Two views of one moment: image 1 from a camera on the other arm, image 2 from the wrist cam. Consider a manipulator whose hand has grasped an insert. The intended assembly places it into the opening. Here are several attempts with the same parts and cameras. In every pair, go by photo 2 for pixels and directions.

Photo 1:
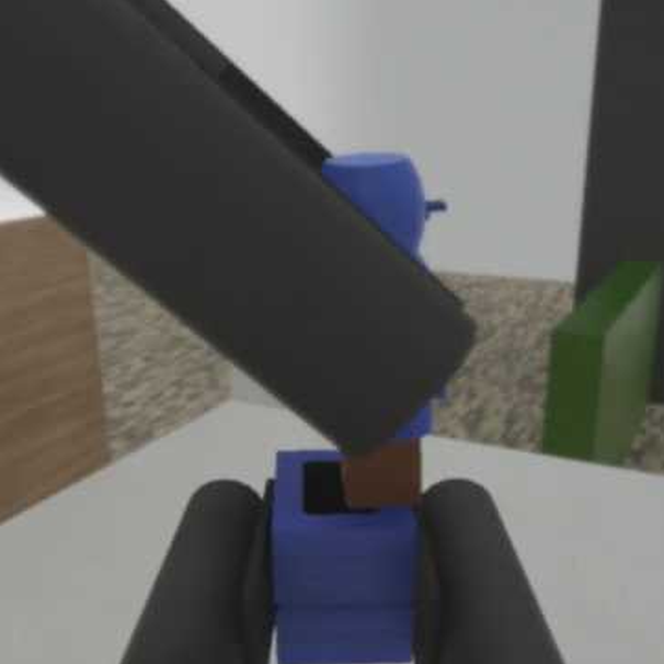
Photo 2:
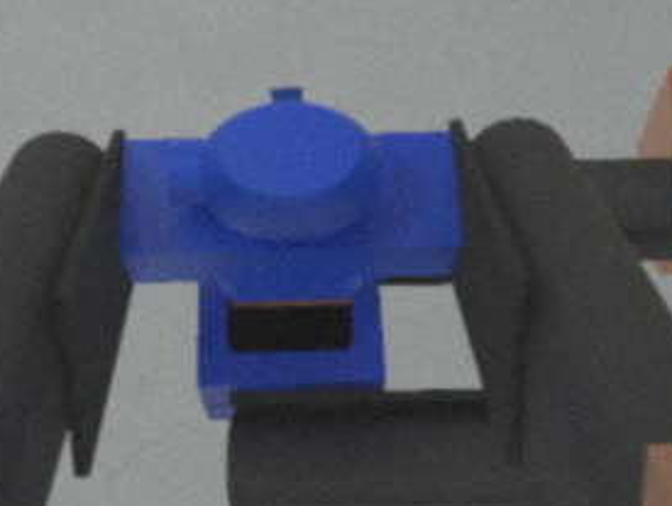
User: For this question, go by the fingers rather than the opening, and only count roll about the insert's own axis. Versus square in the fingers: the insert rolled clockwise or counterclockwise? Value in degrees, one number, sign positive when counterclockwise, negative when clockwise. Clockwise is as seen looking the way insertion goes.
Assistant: 0
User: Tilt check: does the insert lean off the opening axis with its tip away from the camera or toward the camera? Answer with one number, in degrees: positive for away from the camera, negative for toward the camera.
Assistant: 3
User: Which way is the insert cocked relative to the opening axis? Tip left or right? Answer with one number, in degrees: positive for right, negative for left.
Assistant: 0
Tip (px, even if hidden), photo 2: [290, 268]

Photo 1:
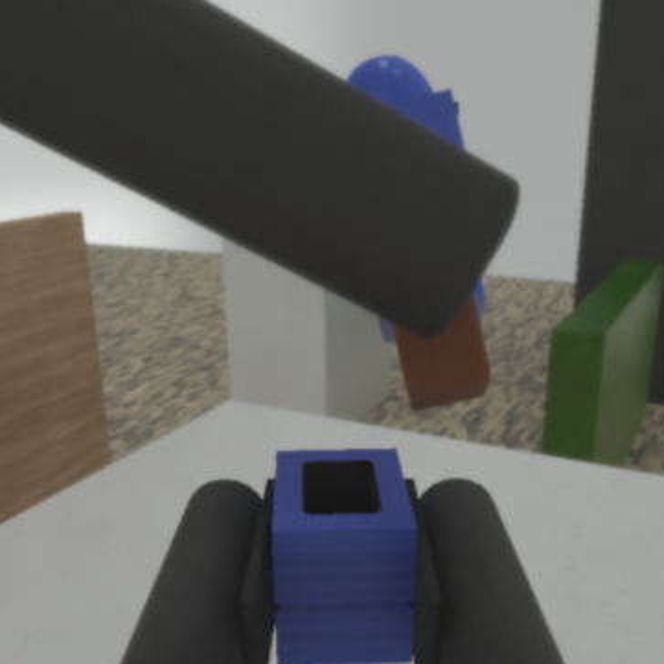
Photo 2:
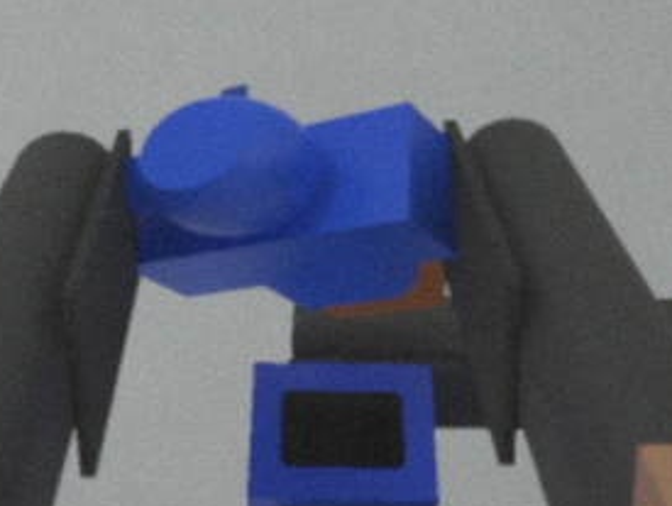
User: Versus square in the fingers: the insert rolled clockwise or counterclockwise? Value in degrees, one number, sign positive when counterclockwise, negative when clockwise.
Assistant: -6
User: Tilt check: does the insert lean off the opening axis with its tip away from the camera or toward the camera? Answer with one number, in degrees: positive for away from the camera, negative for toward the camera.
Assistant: 14
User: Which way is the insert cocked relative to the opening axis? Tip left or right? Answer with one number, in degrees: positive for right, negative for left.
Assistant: 30
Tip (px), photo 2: [391, 275]

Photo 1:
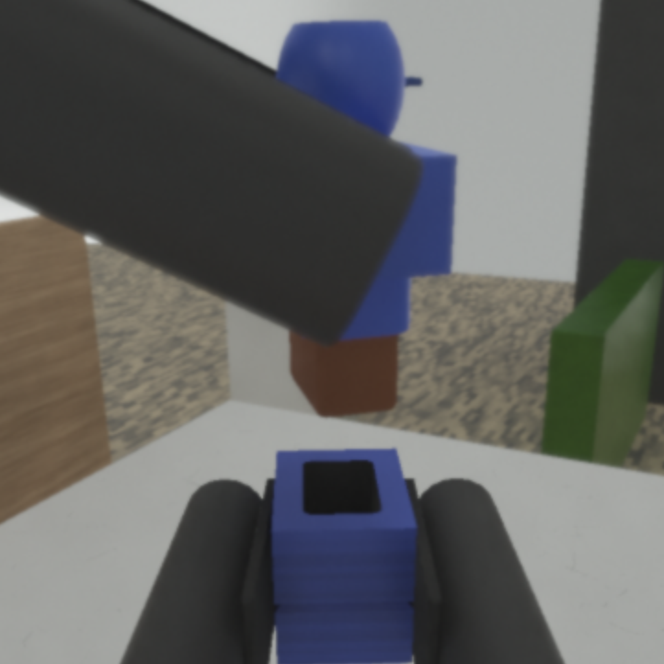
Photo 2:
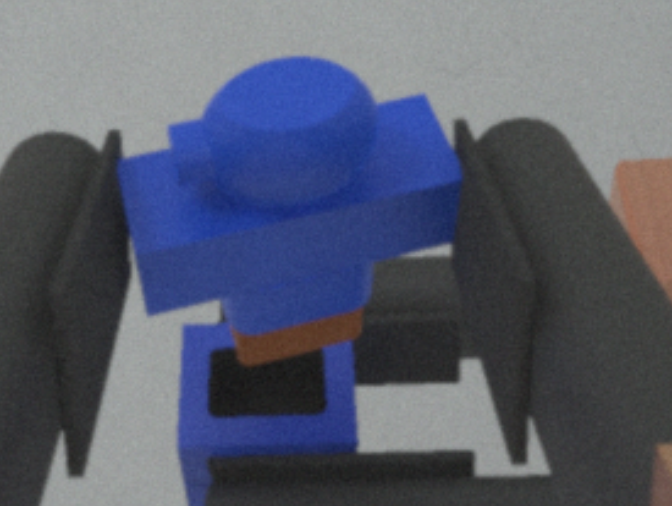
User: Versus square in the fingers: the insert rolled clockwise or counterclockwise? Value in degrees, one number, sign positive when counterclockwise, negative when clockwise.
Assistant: 14
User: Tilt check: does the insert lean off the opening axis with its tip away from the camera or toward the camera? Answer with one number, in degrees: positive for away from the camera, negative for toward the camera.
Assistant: 0
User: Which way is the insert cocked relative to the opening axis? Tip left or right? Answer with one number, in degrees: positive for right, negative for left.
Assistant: 0
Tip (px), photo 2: [292, 320]

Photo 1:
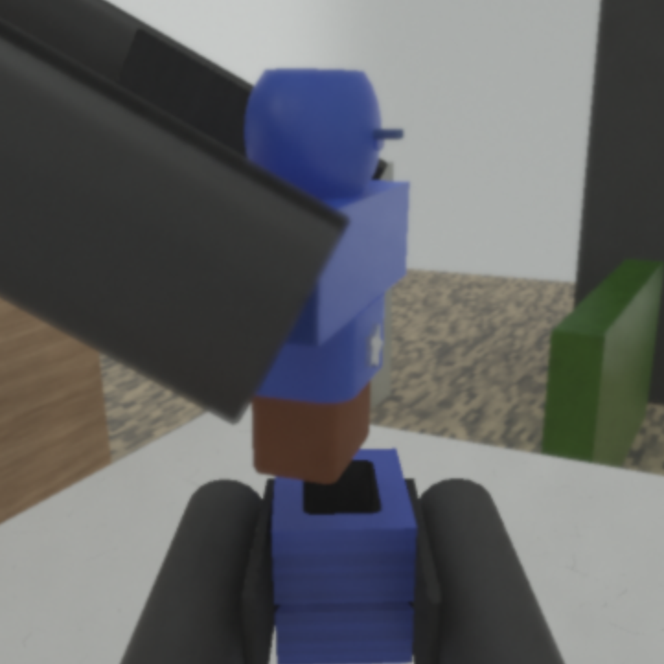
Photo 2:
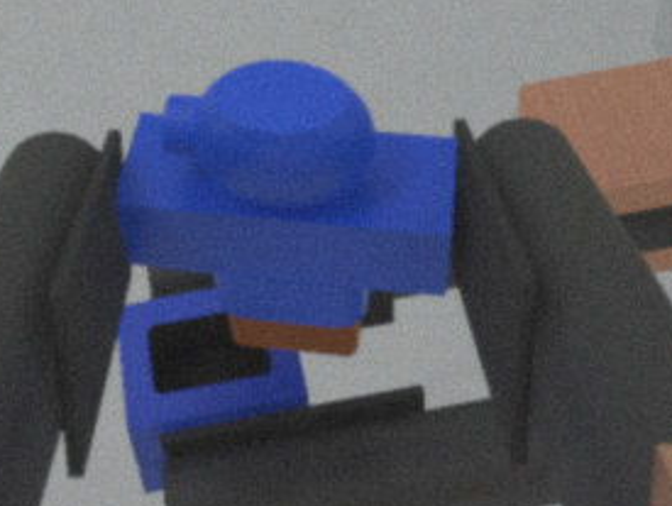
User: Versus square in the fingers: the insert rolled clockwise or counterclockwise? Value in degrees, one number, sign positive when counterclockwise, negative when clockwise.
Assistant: -10
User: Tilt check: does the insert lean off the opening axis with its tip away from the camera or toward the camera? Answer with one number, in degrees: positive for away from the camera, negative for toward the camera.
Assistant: -1
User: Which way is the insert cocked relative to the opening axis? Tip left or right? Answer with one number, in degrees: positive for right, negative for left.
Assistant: 2
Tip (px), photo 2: [300, 317]
